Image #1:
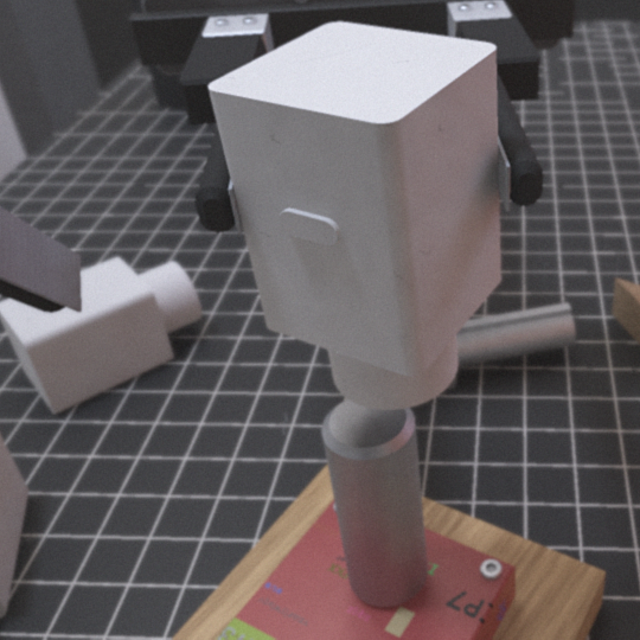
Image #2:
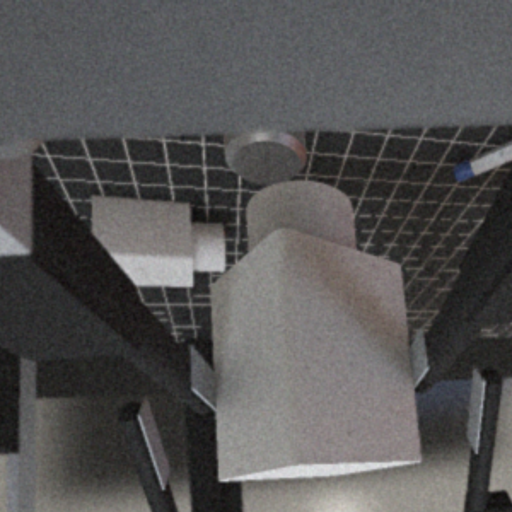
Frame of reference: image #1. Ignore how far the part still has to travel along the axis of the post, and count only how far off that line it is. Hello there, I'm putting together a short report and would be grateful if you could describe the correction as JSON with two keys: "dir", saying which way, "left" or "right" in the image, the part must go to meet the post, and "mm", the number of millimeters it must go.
{"dir": "left", "mm": 8.3}
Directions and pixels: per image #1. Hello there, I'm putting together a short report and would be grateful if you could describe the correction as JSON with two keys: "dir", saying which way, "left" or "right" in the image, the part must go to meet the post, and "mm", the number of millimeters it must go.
{"dir": "left", "mm": 8.3}
